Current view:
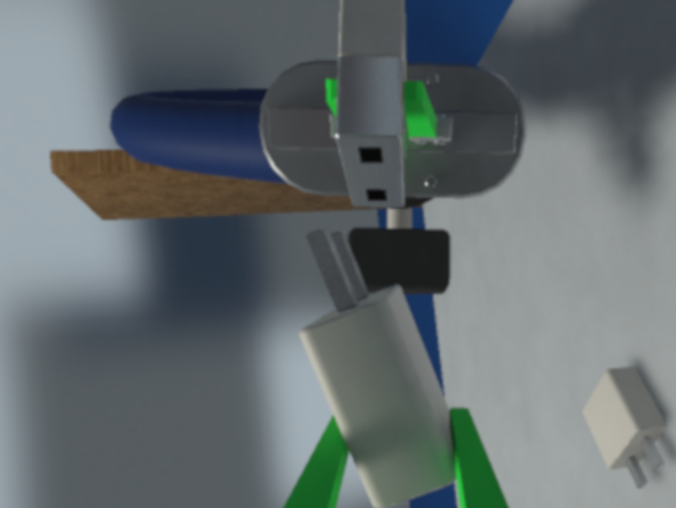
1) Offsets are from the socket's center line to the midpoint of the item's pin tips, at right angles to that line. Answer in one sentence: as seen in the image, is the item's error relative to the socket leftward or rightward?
Its error is leftward.

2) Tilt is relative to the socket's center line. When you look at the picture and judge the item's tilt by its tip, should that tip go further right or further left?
The tip should go further right.

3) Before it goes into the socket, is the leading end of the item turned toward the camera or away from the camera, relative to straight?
toward

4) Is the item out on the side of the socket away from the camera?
No

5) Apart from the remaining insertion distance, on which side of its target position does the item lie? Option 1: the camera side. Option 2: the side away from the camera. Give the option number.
1
